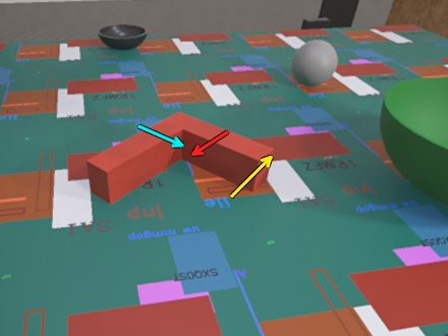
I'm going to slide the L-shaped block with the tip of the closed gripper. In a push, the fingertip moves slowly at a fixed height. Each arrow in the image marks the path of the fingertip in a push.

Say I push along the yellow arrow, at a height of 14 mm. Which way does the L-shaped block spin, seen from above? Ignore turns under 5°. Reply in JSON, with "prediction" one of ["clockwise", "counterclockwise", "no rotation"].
{"prediction": "counterclockwise"}
